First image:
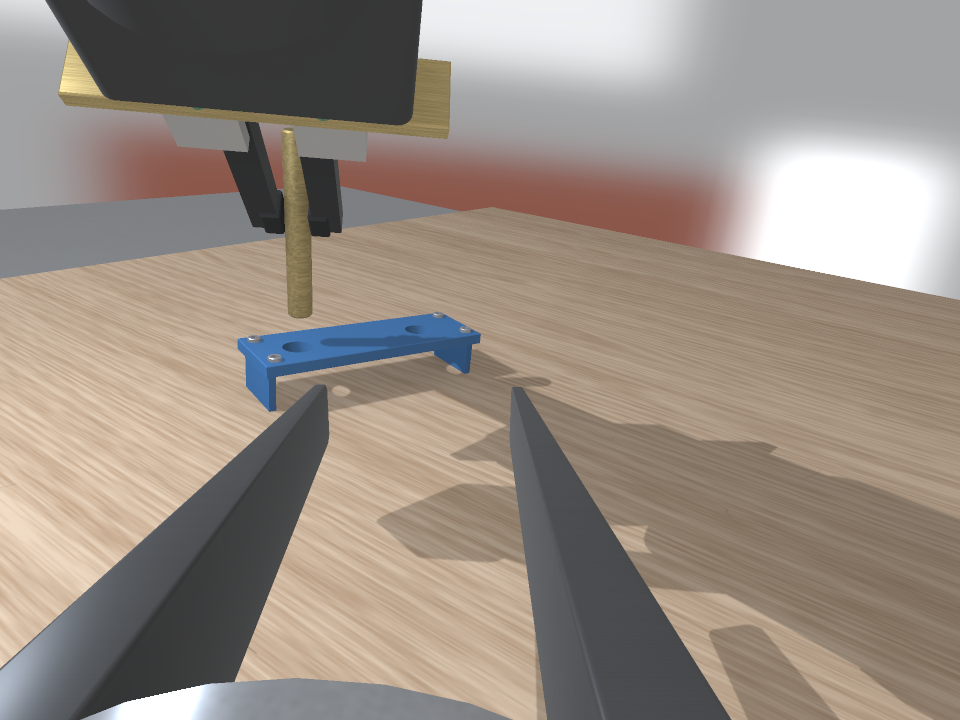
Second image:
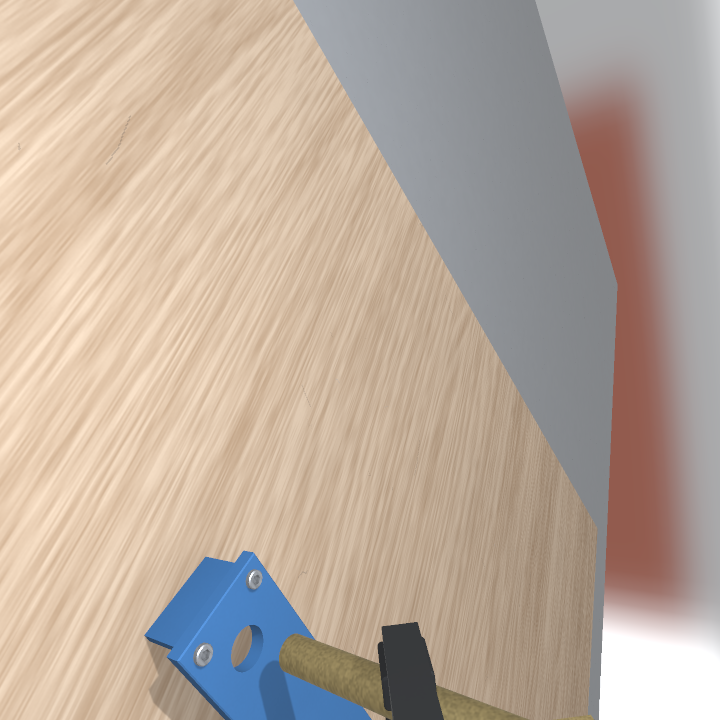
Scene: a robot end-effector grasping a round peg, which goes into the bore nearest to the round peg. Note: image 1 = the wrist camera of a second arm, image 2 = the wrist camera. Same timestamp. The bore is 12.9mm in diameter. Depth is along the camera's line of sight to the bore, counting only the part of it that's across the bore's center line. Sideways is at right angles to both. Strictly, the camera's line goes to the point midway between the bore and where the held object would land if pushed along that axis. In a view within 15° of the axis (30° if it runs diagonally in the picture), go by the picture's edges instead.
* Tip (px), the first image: (300, 314)
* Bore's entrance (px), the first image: (297, 346)
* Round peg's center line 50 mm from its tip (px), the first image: (297, 199)
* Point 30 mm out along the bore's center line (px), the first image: (297, 279)
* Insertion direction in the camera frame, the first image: [-0.09, 0.93, 0.36]
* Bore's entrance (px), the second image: (247, 648)
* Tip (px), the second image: (290, 652)
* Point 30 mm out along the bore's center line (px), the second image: (324, 674)
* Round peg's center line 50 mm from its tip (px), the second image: (434, 711)
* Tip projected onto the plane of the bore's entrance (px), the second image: (259, 641)
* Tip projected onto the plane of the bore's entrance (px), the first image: (300, 343)
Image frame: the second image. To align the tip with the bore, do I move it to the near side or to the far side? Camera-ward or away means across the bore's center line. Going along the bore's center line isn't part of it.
Near side
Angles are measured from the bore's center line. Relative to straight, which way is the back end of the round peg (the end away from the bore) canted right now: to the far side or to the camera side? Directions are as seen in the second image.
Camera side
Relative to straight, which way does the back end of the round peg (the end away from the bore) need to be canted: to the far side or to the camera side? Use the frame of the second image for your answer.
Far side
